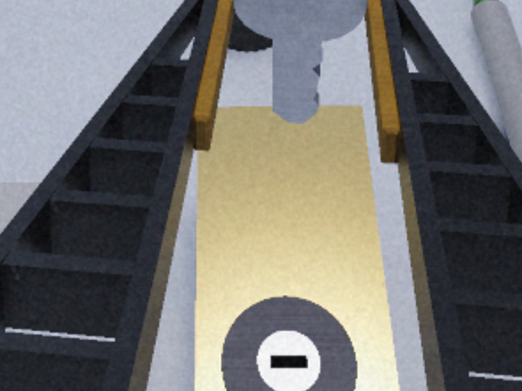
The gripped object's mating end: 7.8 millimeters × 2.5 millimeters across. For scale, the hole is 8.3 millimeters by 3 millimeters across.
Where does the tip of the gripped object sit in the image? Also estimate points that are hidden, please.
x=296, y=117

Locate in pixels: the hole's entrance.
x=288, y=361

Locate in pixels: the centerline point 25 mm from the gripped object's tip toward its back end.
x=299, y=16

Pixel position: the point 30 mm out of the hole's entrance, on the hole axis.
x=290, y=298

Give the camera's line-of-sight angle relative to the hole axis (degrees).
23°

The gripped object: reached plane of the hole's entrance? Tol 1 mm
no

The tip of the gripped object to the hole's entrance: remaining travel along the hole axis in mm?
89.4 mm

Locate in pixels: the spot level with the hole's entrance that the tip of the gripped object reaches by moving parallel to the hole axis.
x=288, y=350

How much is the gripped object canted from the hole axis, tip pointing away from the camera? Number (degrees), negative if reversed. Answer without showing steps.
-1

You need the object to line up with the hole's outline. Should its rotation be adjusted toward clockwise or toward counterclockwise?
It should be adjusted toward counterclockwise.

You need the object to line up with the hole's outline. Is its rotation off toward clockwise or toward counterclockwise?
It's off toward clockwise.

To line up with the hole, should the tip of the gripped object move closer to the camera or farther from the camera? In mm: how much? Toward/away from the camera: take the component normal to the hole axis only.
closer, 2.5 mm

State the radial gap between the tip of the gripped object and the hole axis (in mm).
2.5 mm
